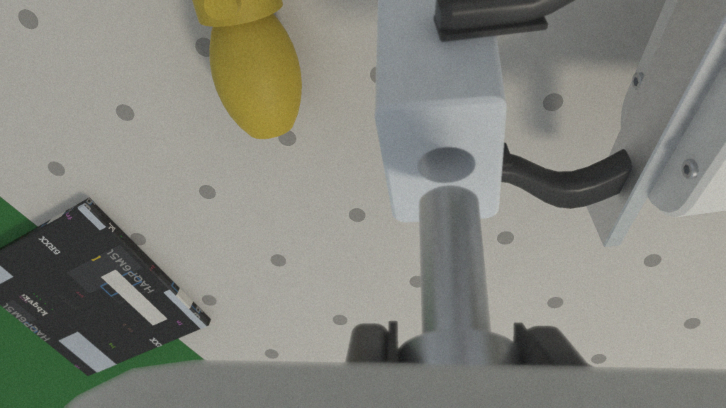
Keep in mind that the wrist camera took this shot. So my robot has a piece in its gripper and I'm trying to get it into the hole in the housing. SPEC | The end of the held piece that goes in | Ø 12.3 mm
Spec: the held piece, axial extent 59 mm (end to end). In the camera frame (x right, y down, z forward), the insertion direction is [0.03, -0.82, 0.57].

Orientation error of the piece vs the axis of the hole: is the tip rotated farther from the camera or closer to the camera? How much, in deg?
0°
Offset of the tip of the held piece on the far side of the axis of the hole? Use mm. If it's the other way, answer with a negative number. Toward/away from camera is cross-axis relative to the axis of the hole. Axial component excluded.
0.0
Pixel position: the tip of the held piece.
[448, 201]
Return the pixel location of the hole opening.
[446, 165]
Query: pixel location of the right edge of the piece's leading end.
[475, 199]
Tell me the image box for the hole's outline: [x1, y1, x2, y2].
[417, 146, 475, 183]
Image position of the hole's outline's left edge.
[417, 167]
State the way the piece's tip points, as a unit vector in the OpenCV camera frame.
[0.03, -0.82, 0.57]
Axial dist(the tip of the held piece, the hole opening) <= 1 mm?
No
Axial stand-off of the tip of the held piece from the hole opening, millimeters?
9.5 mm
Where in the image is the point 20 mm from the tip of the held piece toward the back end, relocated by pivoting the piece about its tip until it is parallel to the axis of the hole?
[453, 288]
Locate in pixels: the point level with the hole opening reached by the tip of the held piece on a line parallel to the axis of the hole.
[446, 165]
